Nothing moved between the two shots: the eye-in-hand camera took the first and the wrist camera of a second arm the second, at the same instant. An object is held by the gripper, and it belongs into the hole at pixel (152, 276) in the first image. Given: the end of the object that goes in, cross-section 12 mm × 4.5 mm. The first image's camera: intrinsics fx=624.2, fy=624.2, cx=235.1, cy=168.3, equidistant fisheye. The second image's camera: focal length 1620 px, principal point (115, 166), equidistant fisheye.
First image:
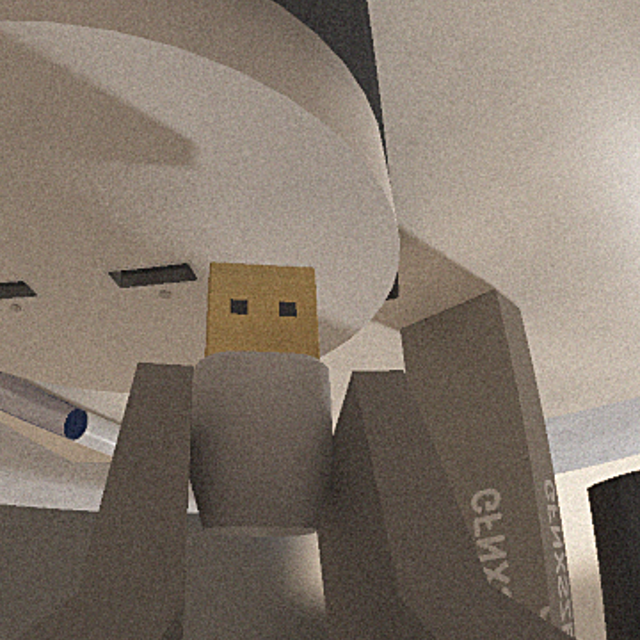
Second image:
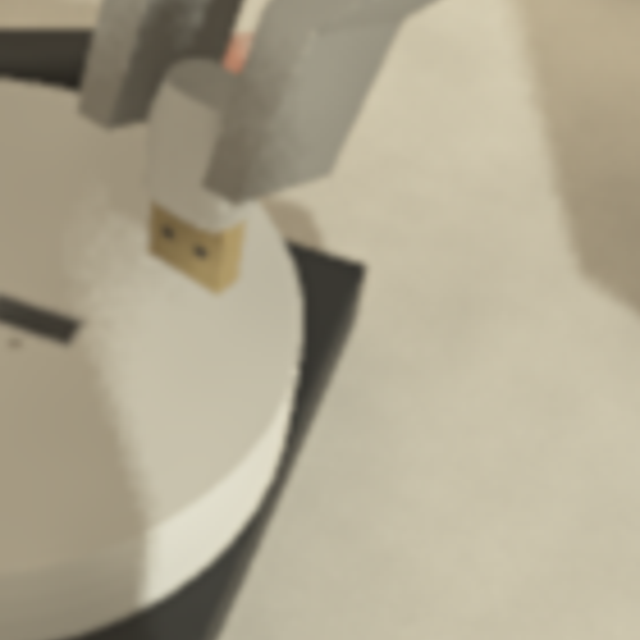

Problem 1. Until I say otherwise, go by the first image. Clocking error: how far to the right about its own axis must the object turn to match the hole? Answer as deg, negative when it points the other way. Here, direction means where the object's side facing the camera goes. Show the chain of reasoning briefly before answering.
Across its tip, its midline runs from (209, 270) to (311, 276)
Matched to the hole, that would run from (211, 279) to (312, 267)
So it's rolled about 19° to the right
=> -19
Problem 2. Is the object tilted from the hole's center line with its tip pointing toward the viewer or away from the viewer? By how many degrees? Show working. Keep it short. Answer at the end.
If it were straight, the object would be seen about 59° from end-on
It's seen about 59° from end-on
Its back end leans 59 - 59 = 0°
=> 0°
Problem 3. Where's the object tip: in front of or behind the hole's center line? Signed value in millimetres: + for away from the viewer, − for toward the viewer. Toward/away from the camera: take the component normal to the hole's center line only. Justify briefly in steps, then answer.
The first image: tip at (260, 273), hole at (152, 276)
The second image: tip at (192, 266), hole at (31, 319)
Let g be the gap along the axis, d the offset away from the first image's camera, and s the offset to the right in the first image
s ≈ 13.8 mm
In the first image it looks -1.5 mm out along the axis: 0.86 g + 0.5 d - 0.05 s = -1.5
In the second image it looks 7.2 mm out along the axis: 0.71 g - 0.53 d - 0.47 s = 7.2
Solving: g = 7.9 mm, d = -15.2 mm
=> -15.2
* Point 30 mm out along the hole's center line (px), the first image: (134, 484)
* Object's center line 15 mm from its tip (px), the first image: (261, 396)
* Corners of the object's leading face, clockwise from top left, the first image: (209, 260), (315, 266), (308, 285), (208, 280)
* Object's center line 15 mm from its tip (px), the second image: (201, 177)
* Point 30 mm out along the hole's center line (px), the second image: (36, 140)
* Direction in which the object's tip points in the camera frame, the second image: [-0.04, 0.77, 0.64]
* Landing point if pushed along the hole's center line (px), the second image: (187, 310)
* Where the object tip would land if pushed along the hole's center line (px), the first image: (260, 218)
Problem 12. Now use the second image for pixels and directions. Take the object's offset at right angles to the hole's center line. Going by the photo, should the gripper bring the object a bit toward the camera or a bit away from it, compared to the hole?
A bit toward the camera, 3.6 mm.
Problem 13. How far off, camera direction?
3.6 mm too far from the camera.
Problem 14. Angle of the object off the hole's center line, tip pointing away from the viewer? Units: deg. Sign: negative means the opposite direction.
0
